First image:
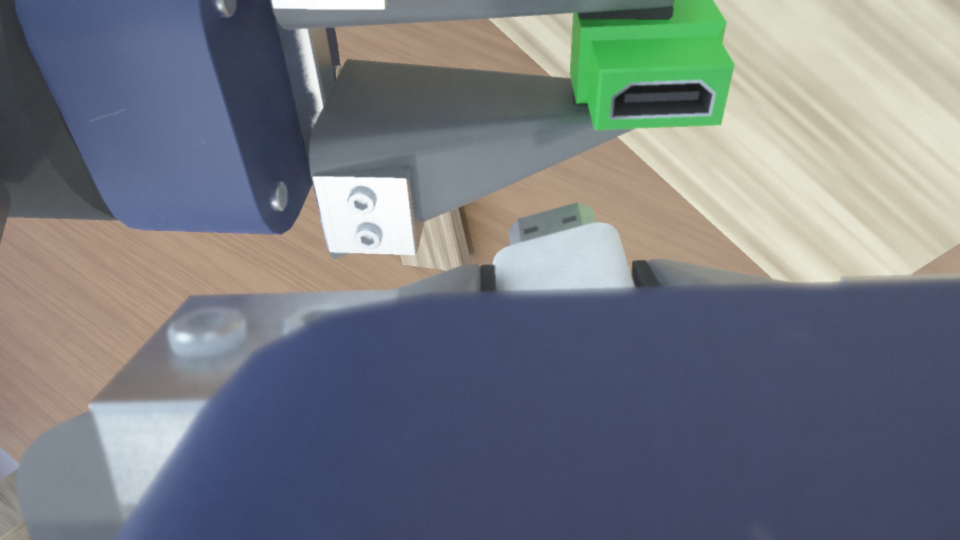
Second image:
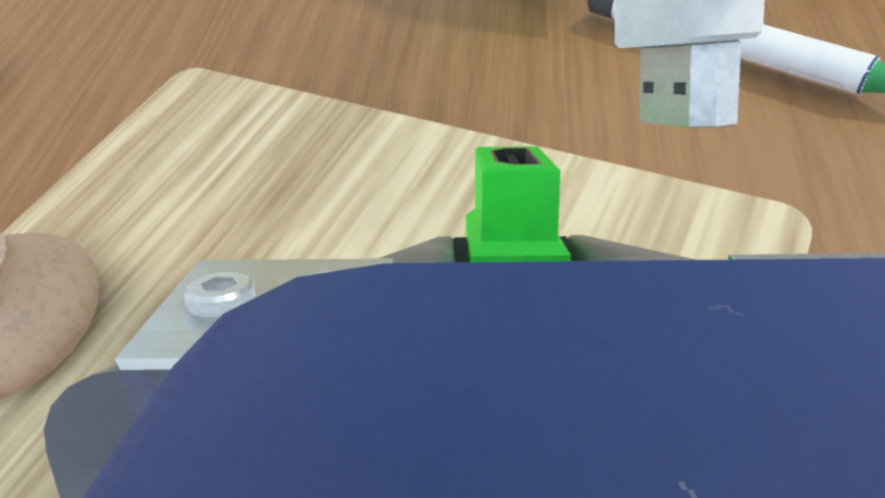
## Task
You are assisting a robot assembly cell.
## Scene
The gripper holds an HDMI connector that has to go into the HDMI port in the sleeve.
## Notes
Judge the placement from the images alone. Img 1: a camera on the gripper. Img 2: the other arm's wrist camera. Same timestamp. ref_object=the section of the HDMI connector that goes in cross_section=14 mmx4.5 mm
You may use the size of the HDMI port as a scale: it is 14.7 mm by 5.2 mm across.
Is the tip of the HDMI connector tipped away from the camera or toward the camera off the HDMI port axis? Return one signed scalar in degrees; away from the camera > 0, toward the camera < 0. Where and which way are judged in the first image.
3
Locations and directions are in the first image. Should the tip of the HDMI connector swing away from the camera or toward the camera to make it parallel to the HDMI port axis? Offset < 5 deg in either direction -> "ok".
ok
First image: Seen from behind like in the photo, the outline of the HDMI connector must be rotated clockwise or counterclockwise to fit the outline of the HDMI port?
clockwise
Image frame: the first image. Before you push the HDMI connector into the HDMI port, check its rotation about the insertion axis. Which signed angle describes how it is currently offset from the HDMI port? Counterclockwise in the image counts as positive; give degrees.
+16°
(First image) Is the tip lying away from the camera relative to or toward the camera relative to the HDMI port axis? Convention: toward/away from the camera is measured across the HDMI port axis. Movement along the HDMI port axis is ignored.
Away
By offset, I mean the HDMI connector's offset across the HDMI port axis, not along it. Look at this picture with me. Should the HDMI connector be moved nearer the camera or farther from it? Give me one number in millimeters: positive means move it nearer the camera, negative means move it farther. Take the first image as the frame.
+12 mm
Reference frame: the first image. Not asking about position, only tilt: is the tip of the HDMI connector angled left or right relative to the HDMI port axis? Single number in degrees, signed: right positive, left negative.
-2
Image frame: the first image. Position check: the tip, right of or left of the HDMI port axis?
Left
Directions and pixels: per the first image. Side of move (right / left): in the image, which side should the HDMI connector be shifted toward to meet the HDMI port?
Right
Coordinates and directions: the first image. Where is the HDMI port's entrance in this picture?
(662, 99)
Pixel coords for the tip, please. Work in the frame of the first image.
(550, 220)
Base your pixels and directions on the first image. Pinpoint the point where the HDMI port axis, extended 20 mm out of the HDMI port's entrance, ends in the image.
(693, 176)
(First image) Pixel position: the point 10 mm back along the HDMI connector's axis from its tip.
(557, 258)
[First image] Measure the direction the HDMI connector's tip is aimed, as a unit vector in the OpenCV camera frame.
[-0.02, -0.63, 0.78]
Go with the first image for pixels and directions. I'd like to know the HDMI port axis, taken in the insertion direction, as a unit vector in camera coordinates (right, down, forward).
[-0.01, -0.68, 0.74]
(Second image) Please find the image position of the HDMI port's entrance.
(513, 155)
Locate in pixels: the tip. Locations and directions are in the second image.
(679, 123)
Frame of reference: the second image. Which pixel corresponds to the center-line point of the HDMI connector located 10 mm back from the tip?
(682, 34)
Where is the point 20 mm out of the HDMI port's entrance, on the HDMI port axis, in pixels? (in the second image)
(516, 8)
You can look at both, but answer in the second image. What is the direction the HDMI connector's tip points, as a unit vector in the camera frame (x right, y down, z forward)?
[0.07, 0.96, 0.28]
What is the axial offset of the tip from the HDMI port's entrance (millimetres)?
6
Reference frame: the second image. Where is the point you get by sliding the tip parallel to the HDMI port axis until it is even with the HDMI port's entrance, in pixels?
(674, 176)
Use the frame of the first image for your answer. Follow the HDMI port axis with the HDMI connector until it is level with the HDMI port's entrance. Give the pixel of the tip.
(547, 197)
